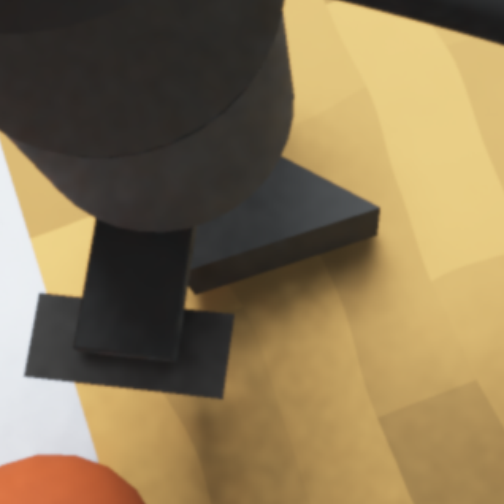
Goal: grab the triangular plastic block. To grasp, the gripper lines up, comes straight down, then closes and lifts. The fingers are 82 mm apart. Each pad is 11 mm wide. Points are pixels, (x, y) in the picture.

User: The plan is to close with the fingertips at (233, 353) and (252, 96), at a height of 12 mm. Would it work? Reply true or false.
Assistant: true
